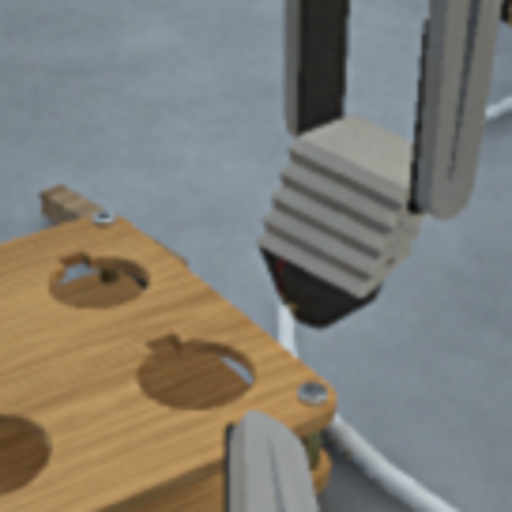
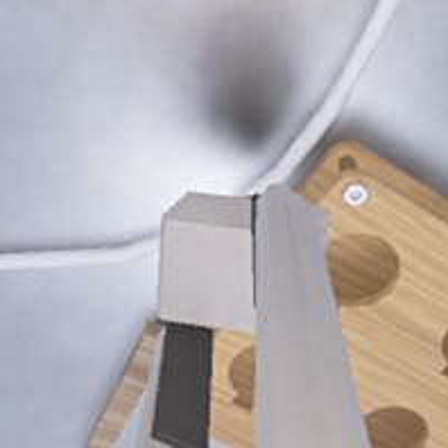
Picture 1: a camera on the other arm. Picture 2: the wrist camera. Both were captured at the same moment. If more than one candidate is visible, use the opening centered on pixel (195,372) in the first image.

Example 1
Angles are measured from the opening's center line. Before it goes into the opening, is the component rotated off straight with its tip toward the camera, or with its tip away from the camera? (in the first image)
It's rotated with its tip toward the camera.
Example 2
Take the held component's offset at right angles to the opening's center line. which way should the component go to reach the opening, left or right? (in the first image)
left
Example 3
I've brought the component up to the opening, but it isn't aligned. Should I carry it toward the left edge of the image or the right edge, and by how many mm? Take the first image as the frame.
The left edge, 23.7 mm
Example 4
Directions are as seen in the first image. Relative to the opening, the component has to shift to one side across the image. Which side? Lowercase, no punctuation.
left
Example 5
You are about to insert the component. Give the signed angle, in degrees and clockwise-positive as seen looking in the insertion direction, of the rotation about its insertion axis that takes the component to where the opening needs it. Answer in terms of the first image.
+29°
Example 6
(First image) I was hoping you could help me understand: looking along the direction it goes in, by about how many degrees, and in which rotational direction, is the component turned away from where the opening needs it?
29° counterclockwise
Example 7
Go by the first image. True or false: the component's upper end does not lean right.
false
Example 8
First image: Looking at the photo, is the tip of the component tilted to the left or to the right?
To the left.
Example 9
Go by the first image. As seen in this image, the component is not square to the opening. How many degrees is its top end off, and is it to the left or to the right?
17 degrees, to the right
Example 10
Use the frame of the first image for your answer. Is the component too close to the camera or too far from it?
Too far
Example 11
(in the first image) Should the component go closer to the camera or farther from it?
Closer
